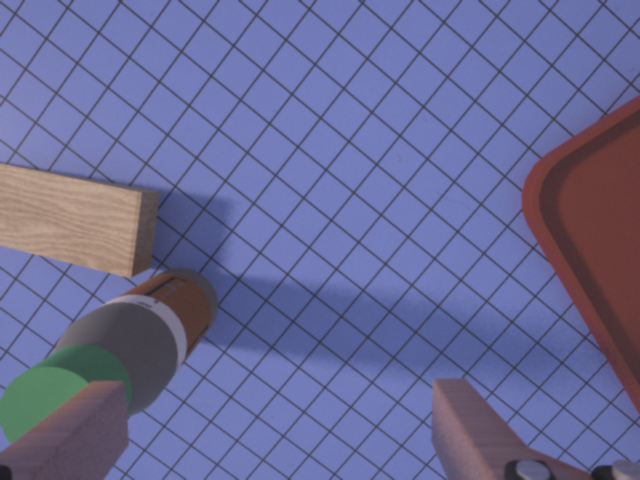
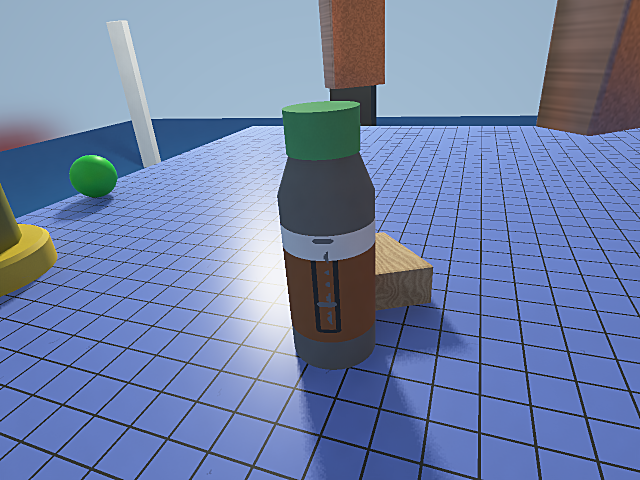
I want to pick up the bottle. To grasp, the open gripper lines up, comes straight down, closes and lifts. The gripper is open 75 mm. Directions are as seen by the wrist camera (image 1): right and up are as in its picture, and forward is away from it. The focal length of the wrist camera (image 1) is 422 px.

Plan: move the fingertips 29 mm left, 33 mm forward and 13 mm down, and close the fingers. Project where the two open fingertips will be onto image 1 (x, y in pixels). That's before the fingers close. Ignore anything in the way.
(85, 412) and (317, 410)

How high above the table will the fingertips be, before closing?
83 mm

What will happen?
A finger hits the bottle on the way in.

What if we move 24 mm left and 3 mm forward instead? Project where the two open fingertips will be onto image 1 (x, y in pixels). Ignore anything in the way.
(36, 409) and (333, 407)

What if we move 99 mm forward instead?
(221, 329) and (377, 327)

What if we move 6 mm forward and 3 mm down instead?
(137, 414) and (425, 412)

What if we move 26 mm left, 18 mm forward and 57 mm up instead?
(65, 192) and (325, 190)
